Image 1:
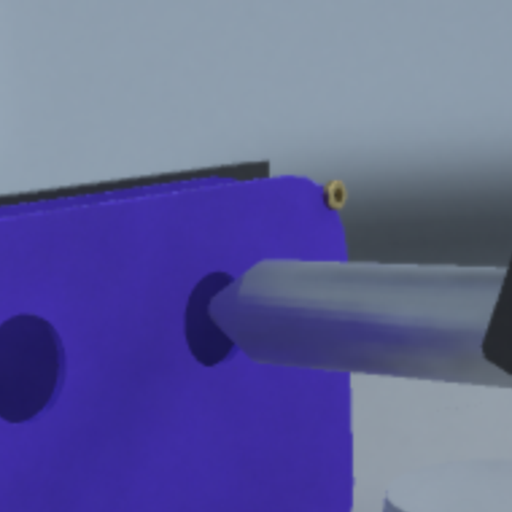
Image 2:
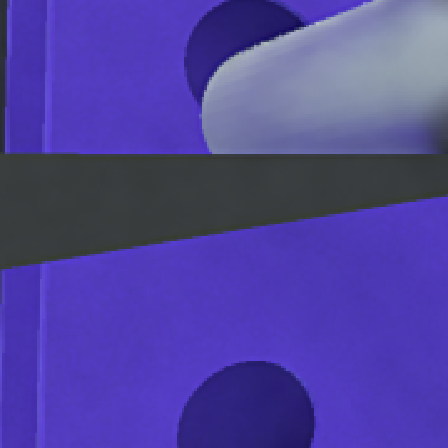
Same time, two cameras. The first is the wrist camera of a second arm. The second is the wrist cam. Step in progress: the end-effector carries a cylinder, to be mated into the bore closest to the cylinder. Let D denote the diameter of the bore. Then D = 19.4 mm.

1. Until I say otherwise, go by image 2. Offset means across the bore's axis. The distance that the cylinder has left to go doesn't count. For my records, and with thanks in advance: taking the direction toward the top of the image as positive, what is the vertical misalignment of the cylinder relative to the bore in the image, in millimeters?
-8.2 mm
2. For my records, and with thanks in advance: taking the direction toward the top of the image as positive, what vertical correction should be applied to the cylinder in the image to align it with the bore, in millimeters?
+8.2 mm
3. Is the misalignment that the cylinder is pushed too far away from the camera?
No
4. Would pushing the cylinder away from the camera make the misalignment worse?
No
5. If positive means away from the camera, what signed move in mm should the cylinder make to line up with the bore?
+6.0 mm
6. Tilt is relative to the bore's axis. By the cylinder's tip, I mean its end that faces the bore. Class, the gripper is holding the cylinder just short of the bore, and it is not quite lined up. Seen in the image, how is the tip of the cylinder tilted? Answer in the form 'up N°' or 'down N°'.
down 4°
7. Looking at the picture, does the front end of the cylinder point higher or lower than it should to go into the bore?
lower
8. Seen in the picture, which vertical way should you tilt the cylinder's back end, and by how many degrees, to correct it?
Down, 4°
